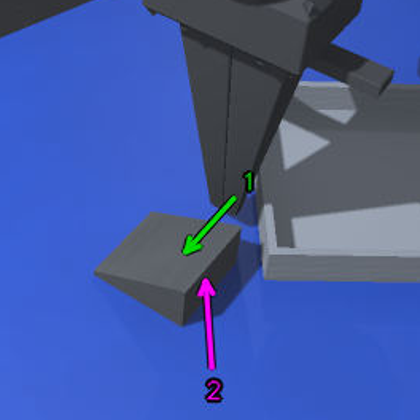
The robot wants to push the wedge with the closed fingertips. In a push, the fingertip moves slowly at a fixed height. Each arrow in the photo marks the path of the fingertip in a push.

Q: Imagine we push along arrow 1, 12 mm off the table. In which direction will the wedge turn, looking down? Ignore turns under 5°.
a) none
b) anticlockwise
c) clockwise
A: a
